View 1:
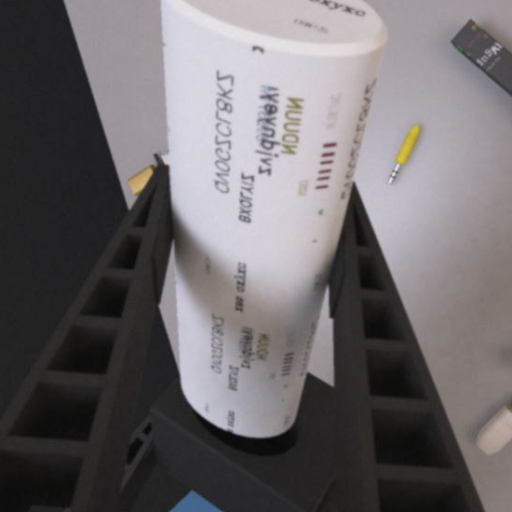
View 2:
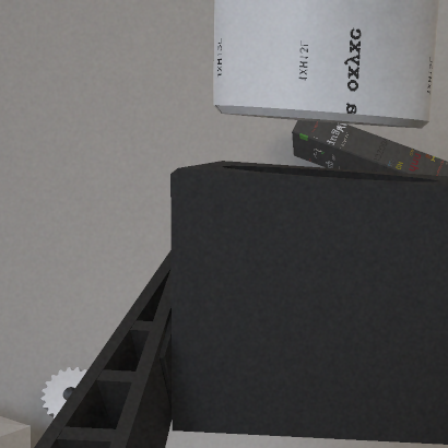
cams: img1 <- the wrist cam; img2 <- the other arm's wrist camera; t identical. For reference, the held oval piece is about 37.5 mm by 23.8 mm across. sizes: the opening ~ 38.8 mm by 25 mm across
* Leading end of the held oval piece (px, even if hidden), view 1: [237, 395]
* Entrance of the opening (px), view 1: [243, 409]
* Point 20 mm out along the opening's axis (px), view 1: [246, 377]
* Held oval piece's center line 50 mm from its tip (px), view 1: [246, 296]
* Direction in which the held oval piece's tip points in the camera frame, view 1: [-0.08, 0.67, 0.74]
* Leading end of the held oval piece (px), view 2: [323, 120]
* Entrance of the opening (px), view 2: [331, 173]
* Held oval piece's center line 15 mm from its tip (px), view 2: [327, 29]
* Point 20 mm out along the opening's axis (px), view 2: [336, 55]
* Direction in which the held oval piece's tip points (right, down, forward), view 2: [-0.07, 0.97, 0.25]
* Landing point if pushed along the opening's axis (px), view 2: [320, 173]
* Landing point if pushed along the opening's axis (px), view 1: [236, 409]
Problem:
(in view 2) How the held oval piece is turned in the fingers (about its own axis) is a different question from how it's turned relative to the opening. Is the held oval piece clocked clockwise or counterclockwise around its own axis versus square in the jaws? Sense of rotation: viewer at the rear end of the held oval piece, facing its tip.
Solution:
Clockwise
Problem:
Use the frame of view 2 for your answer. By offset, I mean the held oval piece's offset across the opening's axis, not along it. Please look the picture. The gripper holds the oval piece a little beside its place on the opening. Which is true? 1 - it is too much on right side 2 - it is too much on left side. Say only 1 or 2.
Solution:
2
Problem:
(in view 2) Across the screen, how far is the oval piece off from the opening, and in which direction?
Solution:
2 mm to the left
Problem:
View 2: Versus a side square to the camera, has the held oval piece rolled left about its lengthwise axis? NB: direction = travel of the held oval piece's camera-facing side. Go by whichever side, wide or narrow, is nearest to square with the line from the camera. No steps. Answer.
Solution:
No
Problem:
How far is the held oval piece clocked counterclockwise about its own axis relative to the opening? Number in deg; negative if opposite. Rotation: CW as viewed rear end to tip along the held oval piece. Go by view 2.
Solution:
6.1
